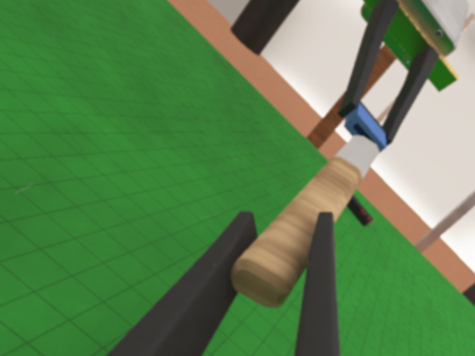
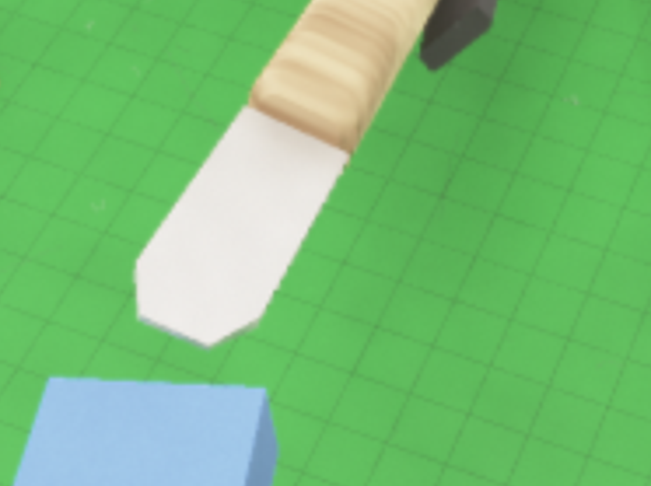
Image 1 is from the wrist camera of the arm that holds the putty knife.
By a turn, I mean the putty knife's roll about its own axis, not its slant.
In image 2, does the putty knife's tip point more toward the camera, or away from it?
toward
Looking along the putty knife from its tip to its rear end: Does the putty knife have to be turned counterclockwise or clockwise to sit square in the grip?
clockwise
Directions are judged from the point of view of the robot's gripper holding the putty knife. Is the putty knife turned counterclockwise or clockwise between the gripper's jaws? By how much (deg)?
29° clockwise
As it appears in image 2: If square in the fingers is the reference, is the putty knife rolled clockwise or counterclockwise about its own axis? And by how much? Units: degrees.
29° counterclockwise
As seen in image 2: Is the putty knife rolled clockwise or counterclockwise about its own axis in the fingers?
counterclockwise
